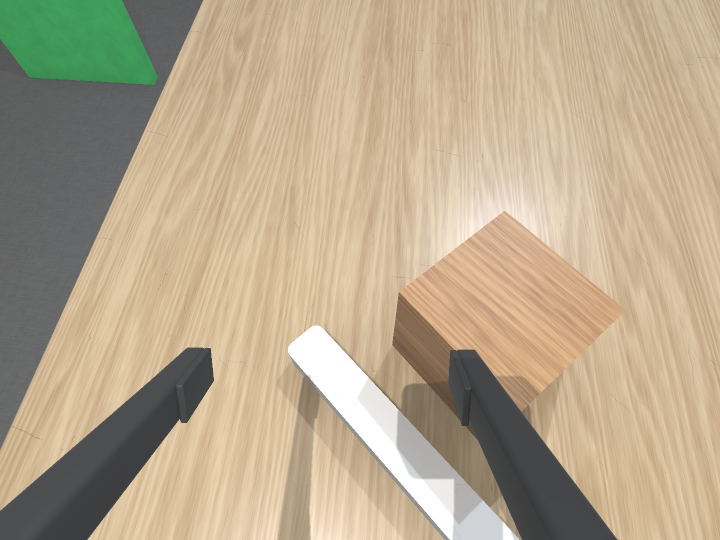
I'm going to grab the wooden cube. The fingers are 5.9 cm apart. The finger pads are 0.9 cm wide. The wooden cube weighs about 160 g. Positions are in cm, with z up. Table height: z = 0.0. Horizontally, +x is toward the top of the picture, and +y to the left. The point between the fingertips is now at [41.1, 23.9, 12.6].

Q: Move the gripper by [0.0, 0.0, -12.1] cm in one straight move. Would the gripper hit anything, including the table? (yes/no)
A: yes

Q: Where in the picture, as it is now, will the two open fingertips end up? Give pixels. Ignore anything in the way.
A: [287, 440] and [411, 442]

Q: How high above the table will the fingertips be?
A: 0.5 cm
